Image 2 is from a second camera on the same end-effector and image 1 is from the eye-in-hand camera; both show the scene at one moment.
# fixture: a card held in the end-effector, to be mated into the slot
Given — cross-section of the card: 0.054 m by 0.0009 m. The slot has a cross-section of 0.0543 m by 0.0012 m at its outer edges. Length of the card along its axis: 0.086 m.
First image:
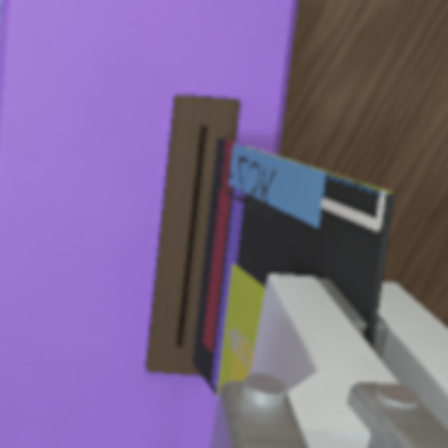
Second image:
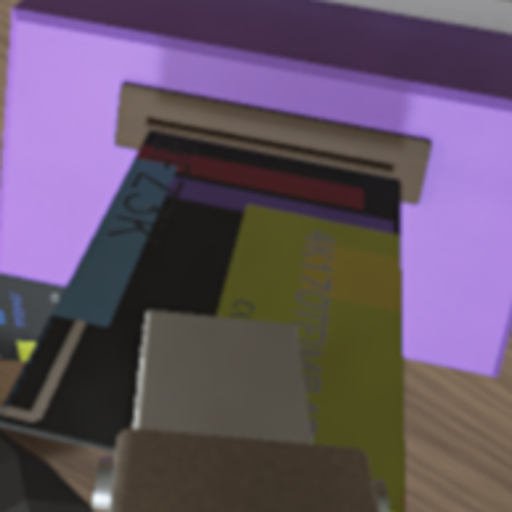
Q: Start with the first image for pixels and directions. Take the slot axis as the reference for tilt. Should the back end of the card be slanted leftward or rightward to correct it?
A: It should be slanted leftward.

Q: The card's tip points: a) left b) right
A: a

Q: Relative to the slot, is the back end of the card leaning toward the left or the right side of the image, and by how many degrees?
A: Toward the right side, 2 degrees

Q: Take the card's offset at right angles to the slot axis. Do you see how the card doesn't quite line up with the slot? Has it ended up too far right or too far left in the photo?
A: It's ended up too far right.

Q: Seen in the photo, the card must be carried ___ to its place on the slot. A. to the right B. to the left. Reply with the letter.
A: B

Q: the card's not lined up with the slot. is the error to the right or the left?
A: to the right

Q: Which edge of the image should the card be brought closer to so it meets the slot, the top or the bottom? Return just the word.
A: top

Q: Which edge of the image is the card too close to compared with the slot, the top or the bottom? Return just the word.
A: bottom

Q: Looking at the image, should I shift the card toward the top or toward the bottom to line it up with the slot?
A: Shift it toward the top of the image.
